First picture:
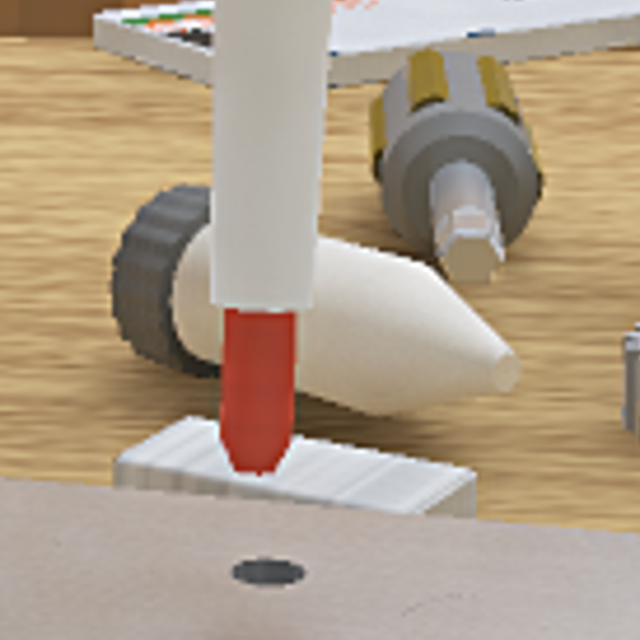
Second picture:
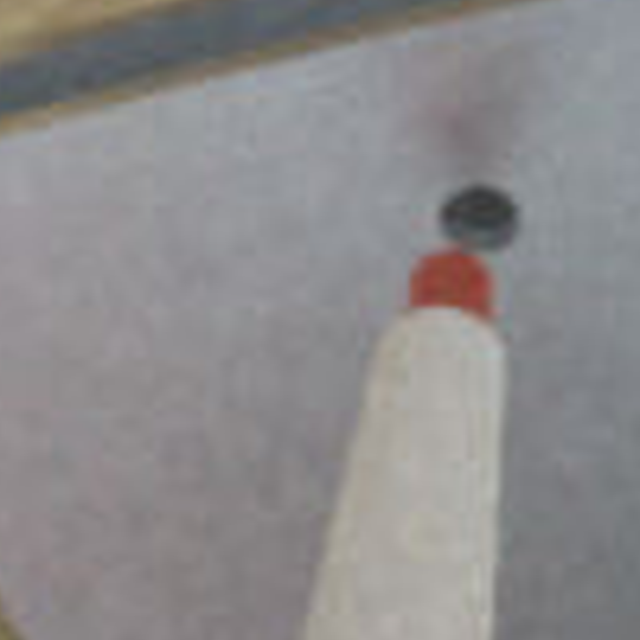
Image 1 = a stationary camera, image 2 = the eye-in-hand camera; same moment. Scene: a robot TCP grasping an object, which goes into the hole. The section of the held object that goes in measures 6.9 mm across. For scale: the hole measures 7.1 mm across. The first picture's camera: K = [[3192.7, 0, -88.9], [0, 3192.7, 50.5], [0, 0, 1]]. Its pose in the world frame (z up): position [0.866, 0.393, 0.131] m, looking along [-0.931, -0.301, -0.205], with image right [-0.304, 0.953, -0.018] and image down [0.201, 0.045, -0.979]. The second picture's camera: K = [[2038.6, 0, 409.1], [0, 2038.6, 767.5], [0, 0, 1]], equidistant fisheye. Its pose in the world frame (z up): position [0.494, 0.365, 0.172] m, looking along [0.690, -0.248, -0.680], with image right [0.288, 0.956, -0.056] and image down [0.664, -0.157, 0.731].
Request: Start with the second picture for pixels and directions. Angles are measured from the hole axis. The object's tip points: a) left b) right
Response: b
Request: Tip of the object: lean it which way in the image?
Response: Left
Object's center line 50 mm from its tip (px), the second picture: (401, 621)
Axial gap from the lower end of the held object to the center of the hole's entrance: 9.6 mm
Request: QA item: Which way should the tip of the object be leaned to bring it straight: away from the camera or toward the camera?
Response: The tip should be leaned 7° toward the camera.
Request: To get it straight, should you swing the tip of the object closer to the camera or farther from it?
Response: closer
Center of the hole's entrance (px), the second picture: (480, 220)
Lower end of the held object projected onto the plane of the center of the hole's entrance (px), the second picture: (458, 211)
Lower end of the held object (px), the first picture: (254, 470)
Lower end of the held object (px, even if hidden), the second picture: (454, 271)
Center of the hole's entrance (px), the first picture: (268, 572)
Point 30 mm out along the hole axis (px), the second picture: (468, 428)
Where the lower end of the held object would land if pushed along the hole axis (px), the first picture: (254, 566)
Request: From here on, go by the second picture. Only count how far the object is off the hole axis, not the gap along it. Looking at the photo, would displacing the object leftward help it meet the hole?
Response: No
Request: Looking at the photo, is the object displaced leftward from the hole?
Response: Yes
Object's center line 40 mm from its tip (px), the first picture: (271, 51)
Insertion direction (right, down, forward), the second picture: [0.06, -0.73, 0.68]
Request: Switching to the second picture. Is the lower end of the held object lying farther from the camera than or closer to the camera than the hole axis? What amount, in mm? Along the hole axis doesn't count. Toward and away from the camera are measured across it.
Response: Closer, 0.7 mm
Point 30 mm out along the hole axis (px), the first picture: (269, 267)
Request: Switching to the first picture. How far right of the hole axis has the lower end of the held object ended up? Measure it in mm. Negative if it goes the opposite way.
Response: -1.3
